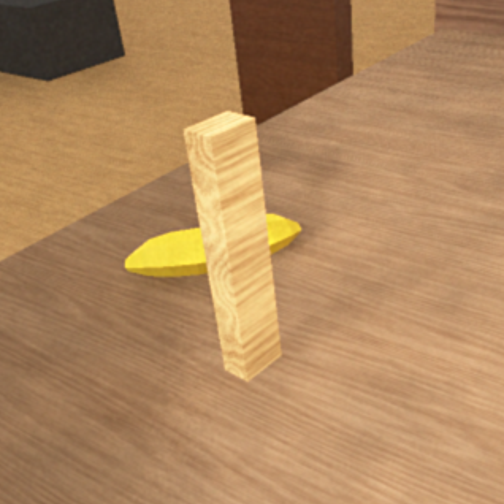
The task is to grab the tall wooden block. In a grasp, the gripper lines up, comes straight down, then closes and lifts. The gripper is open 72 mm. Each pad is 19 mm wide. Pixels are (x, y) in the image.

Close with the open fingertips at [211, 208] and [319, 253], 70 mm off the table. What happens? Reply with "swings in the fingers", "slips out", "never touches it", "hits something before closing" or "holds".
holds
